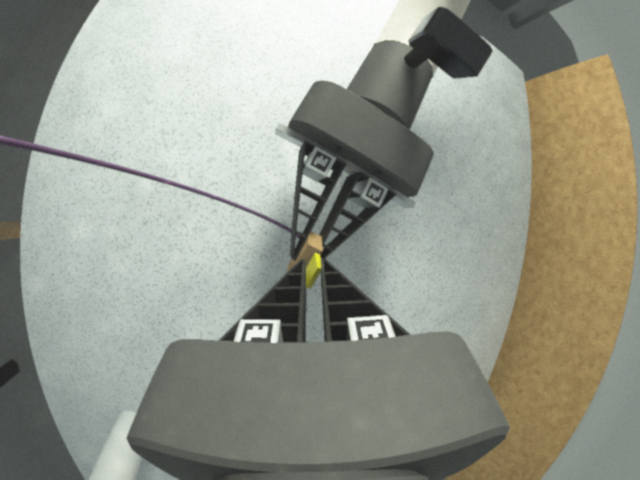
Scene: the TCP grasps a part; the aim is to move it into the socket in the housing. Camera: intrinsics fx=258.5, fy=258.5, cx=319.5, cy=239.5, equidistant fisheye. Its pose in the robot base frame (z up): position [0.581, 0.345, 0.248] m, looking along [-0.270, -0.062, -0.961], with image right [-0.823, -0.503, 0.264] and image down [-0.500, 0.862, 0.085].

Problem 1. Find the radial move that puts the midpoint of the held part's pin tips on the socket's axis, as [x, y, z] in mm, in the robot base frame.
[0.3, 4.8, -2.2]
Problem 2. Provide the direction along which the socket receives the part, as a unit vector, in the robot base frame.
[0.00, -0.41, -0.91]
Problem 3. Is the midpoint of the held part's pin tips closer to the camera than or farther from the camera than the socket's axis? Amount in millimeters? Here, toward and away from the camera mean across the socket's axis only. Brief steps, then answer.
Tip at (311, 258), socket at (306, 262)
Gap along the axis ≈ 2.4 mm
Pushed straight in, it lands at (311, 257)
Its miss has a component of 5.2 px closer to the camera
Scale that way ≈ 1.21 px/mm
Offset = 5.2 / 1.21 = 4.3 mm
=> 4.3 mm closer
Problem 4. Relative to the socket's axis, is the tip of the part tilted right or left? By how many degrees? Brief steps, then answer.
Tip at (311, 258)
20 mm back along its center line: (313, 273)
If it were straight, that would be at (311, 274)
The difference has a component of 2.1 px right
At about 1.58 px/mm, that's 2.1 / 1.58 = 1.3 mm
Its rear end leans asin(1.3 / 20) = 4° that way, so its tip points left
=> 4° left
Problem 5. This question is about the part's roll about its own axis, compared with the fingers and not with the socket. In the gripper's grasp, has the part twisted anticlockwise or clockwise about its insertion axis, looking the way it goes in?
Clockwise
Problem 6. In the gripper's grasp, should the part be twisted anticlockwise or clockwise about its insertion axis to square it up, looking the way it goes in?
Anticlockwise
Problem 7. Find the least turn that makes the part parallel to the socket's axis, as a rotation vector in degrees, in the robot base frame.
[-4, 2, -1]
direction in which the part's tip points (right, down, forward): [-0.10, -0.40, 0.91]
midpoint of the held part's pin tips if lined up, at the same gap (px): (306, 264)
